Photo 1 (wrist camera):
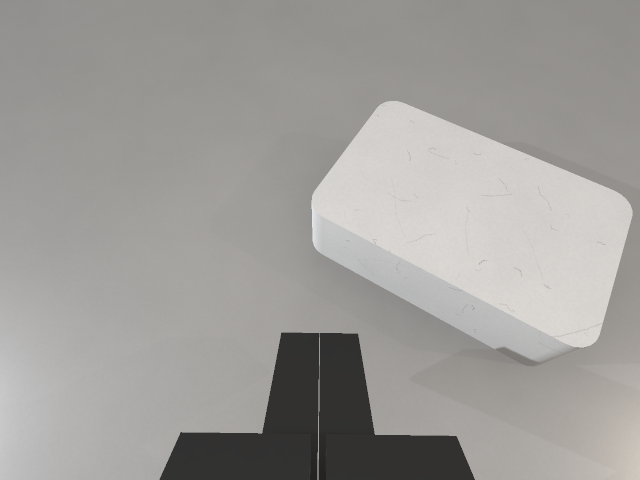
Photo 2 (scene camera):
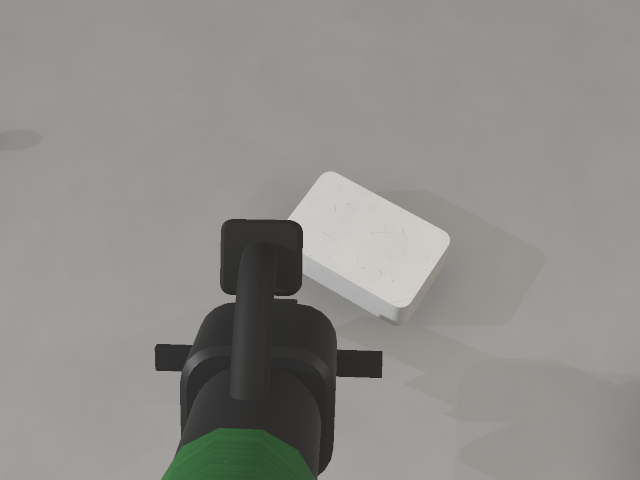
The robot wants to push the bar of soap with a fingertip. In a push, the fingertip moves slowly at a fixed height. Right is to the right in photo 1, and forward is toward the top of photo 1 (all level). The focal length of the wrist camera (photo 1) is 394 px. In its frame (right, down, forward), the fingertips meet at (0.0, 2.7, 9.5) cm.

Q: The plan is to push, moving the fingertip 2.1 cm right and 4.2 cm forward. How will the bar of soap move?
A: It slides, and turns clockwise by about 20° (seen from above).
